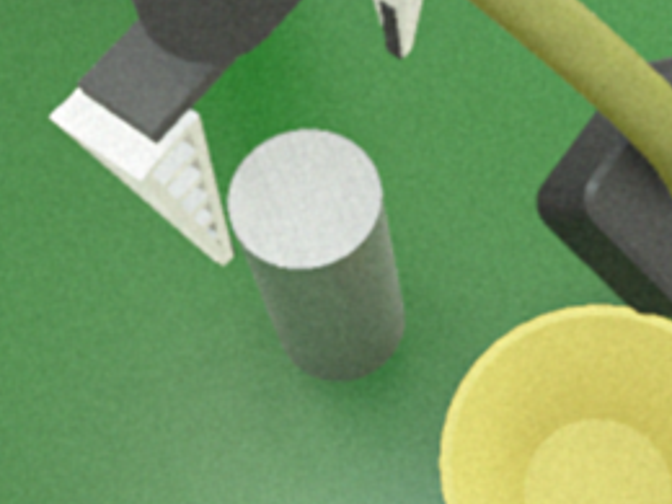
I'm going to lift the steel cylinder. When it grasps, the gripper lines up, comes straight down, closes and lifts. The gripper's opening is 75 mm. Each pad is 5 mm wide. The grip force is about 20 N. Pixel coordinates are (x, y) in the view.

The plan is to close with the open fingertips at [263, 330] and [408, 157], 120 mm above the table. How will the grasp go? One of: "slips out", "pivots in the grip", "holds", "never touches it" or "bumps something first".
never touches it
